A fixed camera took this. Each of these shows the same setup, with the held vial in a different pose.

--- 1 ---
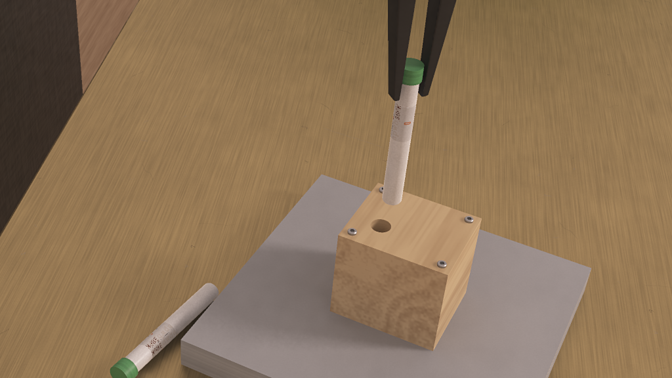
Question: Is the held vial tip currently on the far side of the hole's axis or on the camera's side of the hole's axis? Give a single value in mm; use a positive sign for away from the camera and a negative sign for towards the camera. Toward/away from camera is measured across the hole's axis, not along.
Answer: 1
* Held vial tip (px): x=391, y=199
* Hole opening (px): x=380, y=225
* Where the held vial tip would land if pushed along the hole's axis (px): x=387, y=225
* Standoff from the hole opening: 18 mm

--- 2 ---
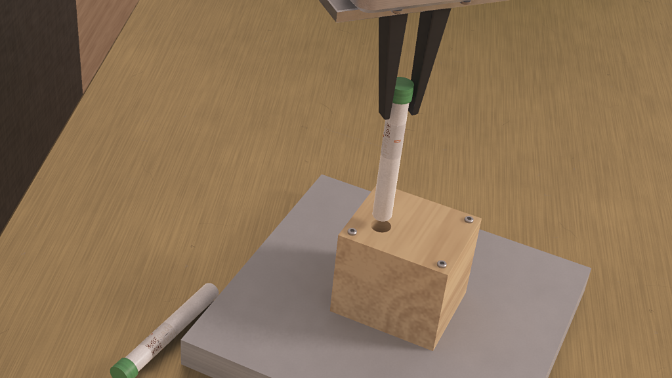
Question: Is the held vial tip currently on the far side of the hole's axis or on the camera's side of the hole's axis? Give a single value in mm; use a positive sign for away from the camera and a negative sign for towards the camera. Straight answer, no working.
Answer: 0
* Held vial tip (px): x=381, y=215
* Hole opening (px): x=380, y=225
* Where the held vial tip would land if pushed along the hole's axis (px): x=380, y=226
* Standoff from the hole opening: 7 mm

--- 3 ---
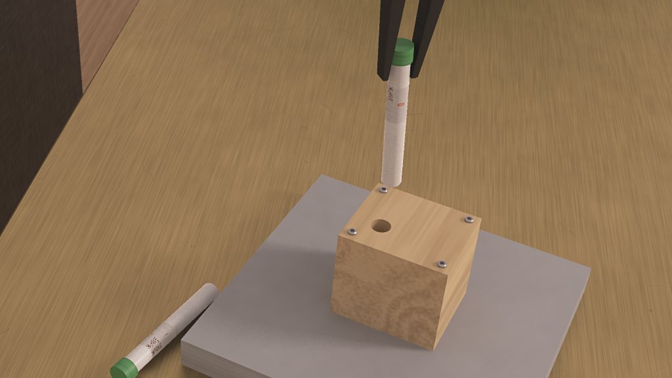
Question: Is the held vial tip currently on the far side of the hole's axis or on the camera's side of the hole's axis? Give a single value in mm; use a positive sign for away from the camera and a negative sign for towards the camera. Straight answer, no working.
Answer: 0
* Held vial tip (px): x=391, y=181
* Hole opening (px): x=380, y=225
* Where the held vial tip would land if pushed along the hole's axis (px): x=384, y=225
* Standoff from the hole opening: 29 mm
